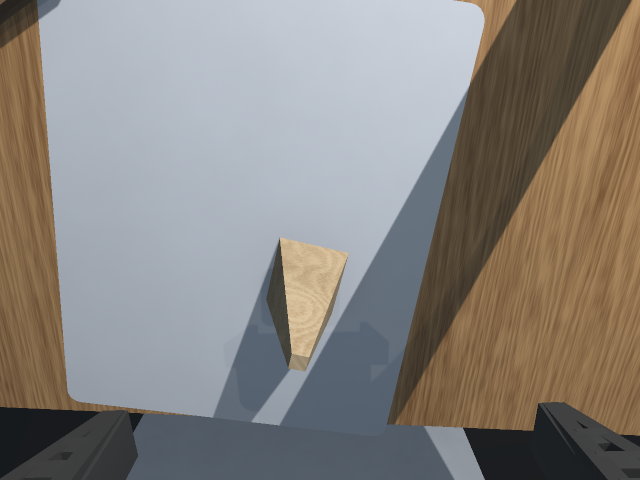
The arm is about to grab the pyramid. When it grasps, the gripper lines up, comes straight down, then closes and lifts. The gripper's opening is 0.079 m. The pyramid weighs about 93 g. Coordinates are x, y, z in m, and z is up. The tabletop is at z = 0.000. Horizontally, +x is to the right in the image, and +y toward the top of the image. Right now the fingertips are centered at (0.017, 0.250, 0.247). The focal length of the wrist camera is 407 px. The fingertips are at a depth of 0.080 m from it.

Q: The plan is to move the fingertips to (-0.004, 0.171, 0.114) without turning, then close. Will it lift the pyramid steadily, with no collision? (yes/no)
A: yes

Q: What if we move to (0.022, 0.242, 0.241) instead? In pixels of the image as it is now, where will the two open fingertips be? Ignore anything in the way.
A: (173, 442) and (537, 435)
